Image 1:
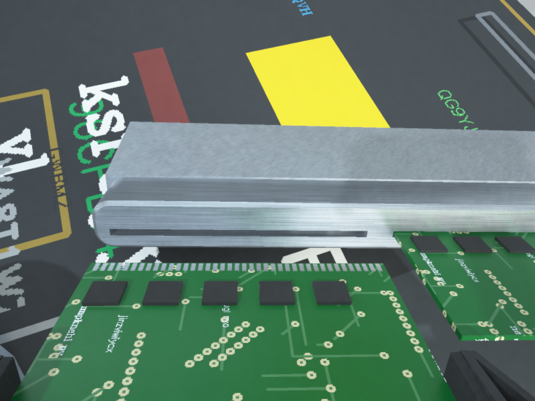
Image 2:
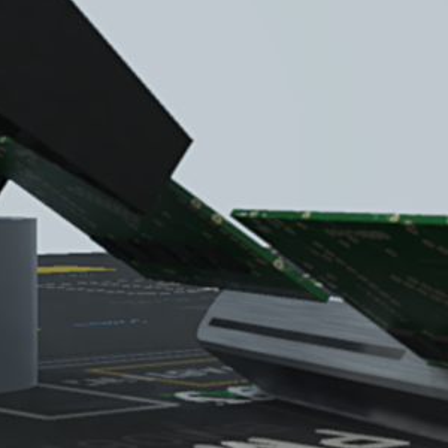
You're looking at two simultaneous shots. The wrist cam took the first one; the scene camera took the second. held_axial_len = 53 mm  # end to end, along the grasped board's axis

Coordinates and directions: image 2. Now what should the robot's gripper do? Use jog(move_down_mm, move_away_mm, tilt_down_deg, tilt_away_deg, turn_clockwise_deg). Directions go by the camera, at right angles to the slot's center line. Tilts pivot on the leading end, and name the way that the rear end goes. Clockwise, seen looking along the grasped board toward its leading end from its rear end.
jog(0.1, -0.1, 0, 0, 0)
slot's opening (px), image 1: [241, 233]
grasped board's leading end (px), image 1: [240, 265]
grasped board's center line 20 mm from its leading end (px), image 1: [239, 312]
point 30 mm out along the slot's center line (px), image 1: [240, 291]
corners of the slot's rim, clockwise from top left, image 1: [113, 228], [364, 230], [363, 237], [114, 235]
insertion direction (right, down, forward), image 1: [-0.05, -0.43, 0.90]
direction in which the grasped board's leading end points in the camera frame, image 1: [-0.05, -0.43, 0.90]
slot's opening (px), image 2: [295, 336]
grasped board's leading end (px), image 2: [229, 287]
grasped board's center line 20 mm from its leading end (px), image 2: [154, 232]
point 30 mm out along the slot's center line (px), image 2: [184, 255]
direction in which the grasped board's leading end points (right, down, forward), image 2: [0.79, 0.57, 0.24]
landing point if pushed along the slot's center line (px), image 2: [295, 335]
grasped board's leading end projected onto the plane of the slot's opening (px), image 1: [240, 232]
